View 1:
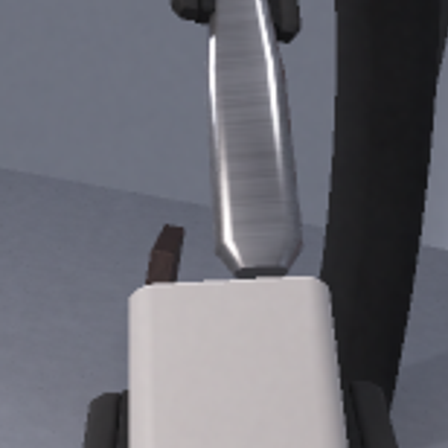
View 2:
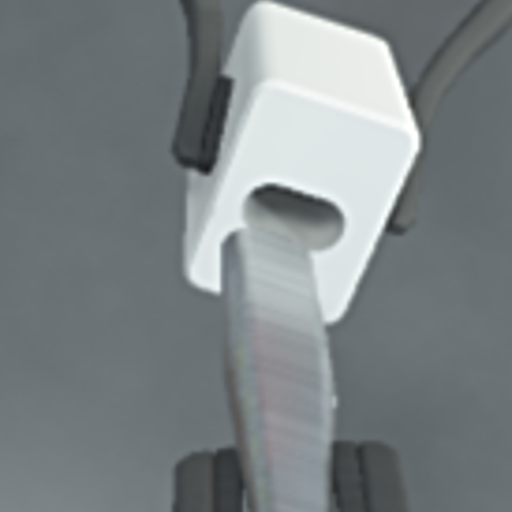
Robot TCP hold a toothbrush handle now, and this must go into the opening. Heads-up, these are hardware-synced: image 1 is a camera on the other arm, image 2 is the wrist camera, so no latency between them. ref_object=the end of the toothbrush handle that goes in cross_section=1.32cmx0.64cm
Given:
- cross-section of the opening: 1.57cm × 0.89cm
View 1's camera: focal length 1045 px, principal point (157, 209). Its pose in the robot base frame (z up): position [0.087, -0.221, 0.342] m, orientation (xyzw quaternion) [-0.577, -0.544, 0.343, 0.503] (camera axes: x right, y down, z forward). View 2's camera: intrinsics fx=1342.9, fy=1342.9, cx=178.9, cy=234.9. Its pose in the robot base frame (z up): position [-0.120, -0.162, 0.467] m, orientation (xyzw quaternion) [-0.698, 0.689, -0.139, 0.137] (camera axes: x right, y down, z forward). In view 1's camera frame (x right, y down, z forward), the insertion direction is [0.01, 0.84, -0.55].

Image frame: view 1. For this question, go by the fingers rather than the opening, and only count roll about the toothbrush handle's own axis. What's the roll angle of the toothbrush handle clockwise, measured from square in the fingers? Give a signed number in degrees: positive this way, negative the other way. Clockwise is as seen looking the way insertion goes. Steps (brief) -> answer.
Across its leading end, its midline runs from (233, 274) to (288, 271)
Square in the fingers, that would run from (235, 269) to (285, 276)
So it's rolled about 25° clockwise
So: 25
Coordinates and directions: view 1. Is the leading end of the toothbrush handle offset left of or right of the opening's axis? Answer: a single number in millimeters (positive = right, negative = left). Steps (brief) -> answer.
Leading end at (260, 273), opening at (233, 343)
Gap along the axis ≈ 11.0 mm
Pushed straight in, it lands at (266, 342)
Its miss has a component of 32.7 px right
Scale that way ≈ 7.23 px/mm
Offset = 32.7 / 7.23 = 4.5 mm
So: 4.5
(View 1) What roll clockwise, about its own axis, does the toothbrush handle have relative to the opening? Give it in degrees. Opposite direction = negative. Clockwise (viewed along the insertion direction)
1
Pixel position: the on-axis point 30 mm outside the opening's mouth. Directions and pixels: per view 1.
(223, 167)
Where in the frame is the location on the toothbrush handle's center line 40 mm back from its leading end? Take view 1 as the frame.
(243, 61)
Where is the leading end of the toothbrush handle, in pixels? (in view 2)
(266, 244)
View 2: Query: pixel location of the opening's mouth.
(293, 218)
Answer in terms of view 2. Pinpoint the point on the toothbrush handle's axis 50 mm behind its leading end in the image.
(285, 458)
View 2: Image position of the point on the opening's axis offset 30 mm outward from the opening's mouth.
(305, 322)
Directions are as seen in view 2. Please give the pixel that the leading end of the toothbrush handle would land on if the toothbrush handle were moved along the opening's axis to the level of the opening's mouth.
(263, 209)
